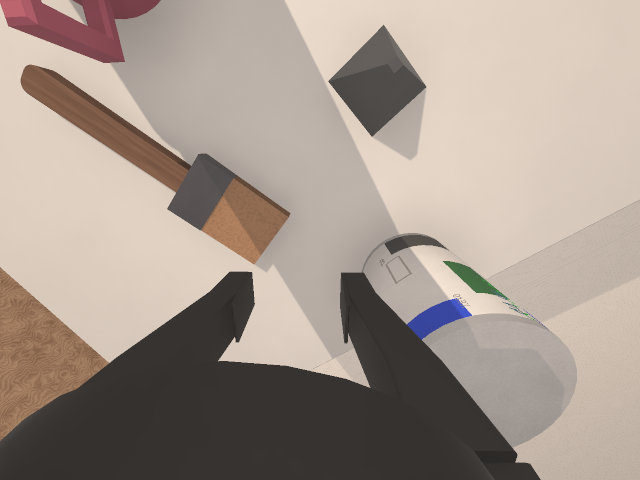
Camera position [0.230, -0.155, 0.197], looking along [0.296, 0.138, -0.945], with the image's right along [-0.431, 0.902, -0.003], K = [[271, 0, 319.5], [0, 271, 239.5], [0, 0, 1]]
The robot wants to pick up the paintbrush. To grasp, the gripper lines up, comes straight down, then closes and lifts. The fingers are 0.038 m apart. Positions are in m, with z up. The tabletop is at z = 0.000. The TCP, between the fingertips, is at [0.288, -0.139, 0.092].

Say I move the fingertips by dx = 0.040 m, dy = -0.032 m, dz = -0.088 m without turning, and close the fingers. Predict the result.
A finger catches its edge, and pushes it aside.

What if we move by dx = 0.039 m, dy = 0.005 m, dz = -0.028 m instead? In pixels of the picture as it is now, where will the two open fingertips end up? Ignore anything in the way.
[249, 321] and [314, 321]

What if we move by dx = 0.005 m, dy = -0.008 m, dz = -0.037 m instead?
[252, 257] and [319, 257]

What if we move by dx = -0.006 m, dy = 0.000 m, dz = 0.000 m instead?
[258, 276] and [346, 276]

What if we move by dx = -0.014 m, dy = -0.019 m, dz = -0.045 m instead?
[249, 217] and [316, 217]
